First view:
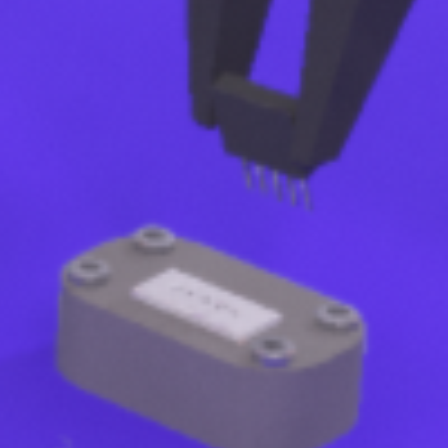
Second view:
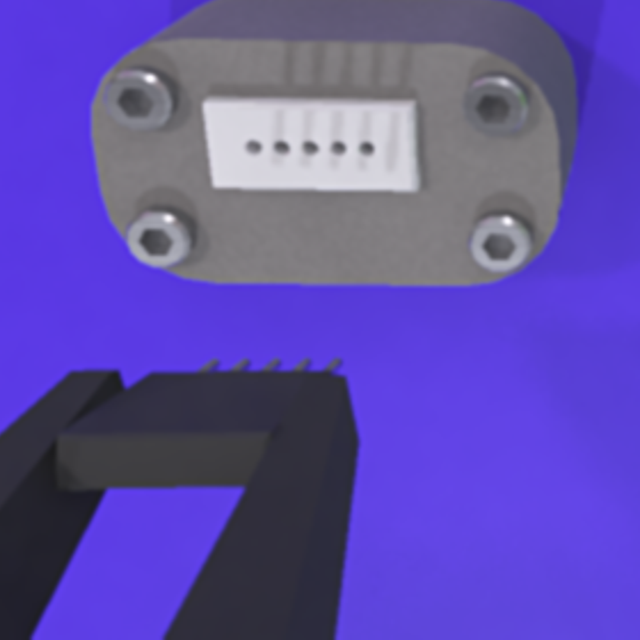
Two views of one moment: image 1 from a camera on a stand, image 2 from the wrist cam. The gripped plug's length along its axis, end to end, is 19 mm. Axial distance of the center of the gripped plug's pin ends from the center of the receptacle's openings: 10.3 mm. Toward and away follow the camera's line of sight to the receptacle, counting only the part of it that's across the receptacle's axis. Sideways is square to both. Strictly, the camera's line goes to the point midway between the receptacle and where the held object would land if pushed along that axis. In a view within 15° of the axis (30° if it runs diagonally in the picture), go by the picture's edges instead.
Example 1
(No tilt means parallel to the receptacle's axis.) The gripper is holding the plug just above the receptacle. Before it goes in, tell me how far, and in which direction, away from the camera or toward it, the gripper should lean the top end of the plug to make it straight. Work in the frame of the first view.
15 degrees, away from the camera
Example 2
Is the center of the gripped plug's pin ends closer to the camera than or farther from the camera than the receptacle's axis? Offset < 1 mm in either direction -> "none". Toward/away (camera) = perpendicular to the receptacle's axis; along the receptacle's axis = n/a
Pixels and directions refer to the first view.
Farther
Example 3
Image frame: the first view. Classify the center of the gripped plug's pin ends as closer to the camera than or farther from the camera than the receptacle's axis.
Farther
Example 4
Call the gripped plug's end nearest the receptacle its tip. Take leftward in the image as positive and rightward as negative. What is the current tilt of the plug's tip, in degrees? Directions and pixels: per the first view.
-13°
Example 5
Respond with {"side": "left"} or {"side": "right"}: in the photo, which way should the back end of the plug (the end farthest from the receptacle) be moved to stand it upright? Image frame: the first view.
{"side": "right"}
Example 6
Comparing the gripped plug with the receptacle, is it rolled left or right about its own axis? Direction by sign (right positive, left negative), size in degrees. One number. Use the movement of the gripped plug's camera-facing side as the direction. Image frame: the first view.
0
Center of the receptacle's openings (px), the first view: [206, 299]
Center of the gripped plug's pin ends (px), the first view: [280, 198]
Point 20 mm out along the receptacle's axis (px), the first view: [215, 166]
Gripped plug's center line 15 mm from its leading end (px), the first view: [262, 114]
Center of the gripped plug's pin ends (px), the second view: [275, 363]
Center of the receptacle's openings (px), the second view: [310, 149]
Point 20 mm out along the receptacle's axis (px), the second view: [203, 278]
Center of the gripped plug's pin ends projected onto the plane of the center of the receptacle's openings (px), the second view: [320, 290]
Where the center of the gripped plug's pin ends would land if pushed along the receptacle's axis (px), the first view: [275, 265]
